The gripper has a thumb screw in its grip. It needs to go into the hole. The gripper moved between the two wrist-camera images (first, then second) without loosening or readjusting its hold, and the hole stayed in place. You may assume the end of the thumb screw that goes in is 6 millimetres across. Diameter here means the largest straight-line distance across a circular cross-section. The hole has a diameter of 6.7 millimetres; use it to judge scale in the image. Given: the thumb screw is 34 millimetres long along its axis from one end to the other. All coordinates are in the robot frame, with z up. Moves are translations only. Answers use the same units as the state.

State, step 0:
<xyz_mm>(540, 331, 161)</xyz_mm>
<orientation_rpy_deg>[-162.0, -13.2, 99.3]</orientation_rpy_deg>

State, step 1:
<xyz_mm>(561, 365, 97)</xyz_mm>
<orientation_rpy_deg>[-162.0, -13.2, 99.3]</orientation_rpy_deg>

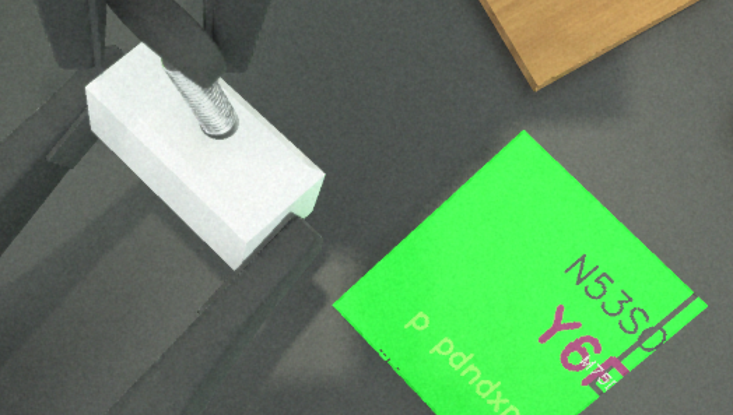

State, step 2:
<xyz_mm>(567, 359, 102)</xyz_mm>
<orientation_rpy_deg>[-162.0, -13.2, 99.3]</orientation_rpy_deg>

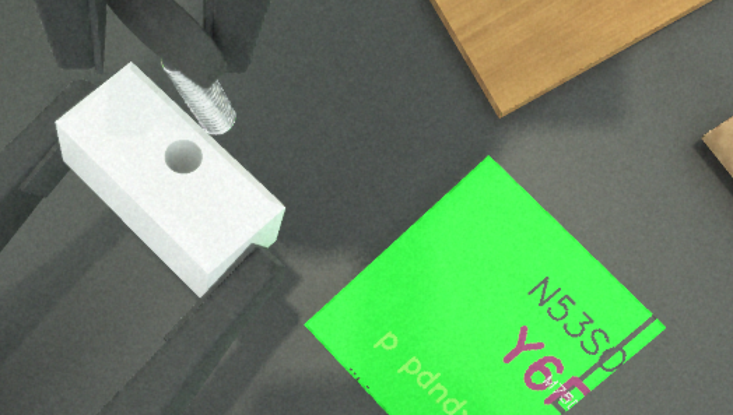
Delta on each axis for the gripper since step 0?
(27, 28, -59)
